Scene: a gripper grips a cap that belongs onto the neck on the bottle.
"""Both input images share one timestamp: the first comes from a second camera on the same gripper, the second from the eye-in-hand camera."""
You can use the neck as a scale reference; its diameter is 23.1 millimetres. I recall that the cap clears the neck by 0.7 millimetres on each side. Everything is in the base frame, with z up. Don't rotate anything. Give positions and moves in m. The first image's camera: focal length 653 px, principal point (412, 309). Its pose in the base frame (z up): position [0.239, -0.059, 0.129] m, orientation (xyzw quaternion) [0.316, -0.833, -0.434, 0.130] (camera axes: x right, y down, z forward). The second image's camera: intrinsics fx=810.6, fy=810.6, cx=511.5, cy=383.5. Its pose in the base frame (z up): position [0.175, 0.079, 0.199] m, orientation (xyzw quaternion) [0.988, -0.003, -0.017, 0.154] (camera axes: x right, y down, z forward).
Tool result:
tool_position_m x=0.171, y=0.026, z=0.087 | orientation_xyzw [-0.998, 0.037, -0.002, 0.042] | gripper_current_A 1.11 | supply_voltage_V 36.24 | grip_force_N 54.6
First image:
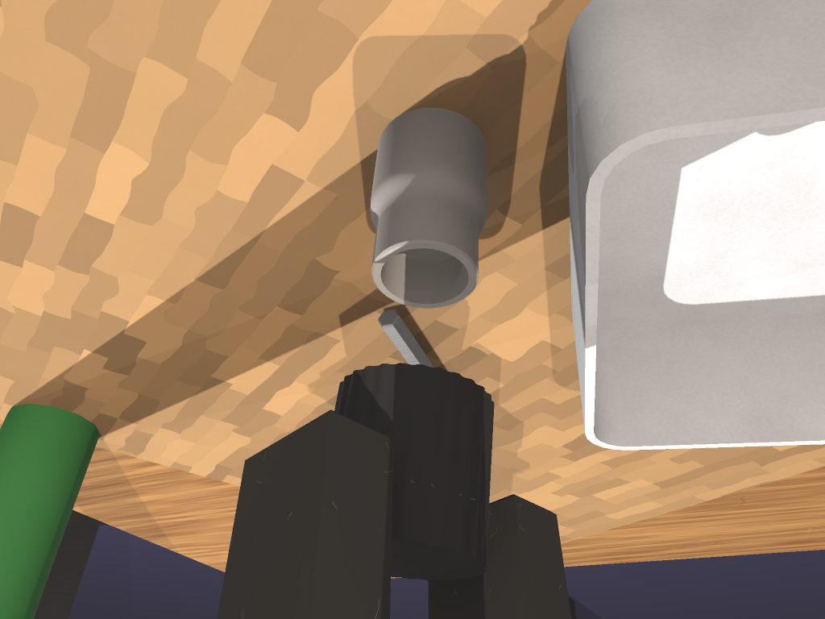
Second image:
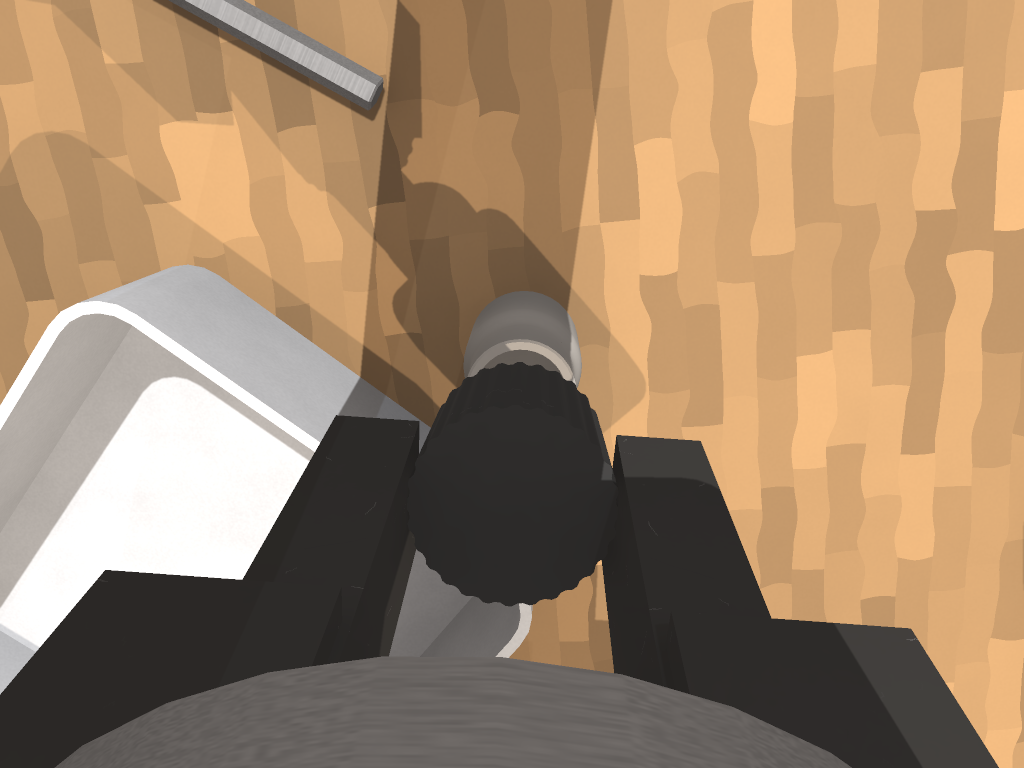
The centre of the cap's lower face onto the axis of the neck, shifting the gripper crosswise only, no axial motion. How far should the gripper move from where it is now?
x=0.000, y=0.000, z=0.000
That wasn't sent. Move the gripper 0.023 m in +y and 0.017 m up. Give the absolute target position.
x=0.171, y=0.049, z=0.104
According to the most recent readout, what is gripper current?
1.11 A
